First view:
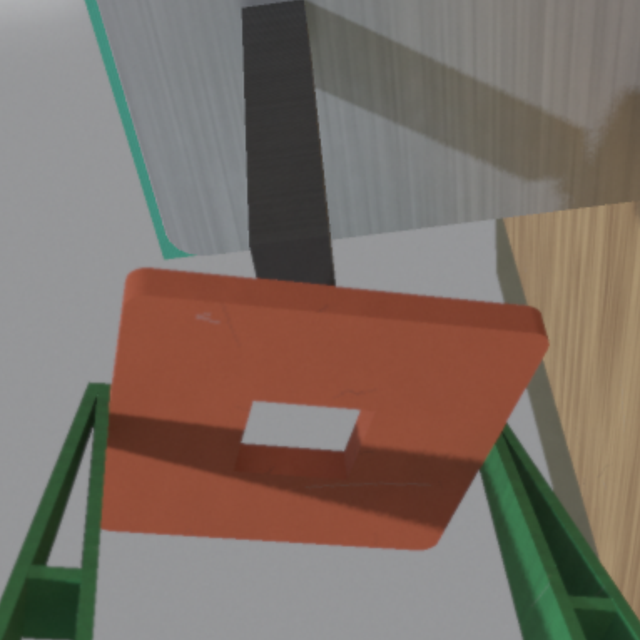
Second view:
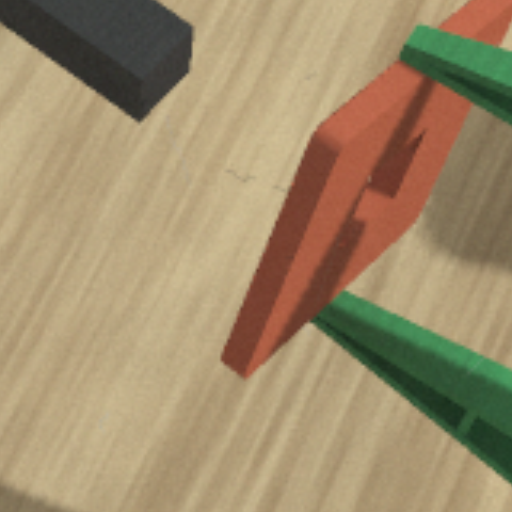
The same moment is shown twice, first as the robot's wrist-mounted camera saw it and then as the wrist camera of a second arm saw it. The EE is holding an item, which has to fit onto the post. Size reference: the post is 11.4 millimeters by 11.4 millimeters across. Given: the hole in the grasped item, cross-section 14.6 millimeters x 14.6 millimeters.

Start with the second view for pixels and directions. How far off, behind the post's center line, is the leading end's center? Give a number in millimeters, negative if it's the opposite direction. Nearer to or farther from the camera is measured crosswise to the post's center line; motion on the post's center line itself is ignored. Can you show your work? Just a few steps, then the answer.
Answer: The second view: leading end at (357, 170), post at (166, 75)
The first view: leading end at (300, 413), post at (293, 268)
Let g be the gap along the axis, d the offset away from the second view's camera, and s the offset downward in the second view
s ≈ -4.4 mm
In the second view it looks 28.9 mm out along the axis: 0.95 g + 0.31 d = 28.9
In the first view it looks -0.5 mm across the axis (right is positive): 0.84 d + 0.53 s = -0.5
Solving: g = 29.7 mm, d = 2.2 mm
Answer: 2.2
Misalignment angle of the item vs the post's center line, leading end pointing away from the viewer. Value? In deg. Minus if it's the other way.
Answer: 0
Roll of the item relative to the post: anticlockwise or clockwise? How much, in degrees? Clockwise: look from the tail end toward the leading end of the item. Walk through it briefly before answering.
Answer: Across its leading end, its midline runs from (308, 282) to (411, 47)
Matched to the post, that would run from (339, 251) to (378, 79)
So it's rolled about 19° clockwise
Answer: 19° clockwise
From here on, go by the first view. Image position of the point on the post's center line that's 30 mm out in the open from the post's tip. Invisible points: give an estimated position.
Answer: (305, 438)
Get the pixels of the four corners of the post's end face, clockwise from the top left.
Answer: (249, 245), (328, 235), (336, 289), (260, 298)
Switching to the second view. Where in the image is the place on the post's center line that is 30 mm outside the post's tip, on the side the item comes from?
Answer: (337, 196)
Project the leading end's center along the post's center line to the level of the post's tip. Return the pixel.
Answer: (188, 52)
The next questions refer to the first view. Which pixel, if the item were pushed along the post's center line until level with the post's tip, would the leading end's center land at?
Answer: (288, 244)
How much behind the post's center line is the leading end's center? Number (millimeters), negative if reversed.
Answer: -5.0
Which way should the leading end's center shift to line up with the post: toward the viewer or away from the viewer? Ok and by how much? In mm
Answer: 5.0 mm away
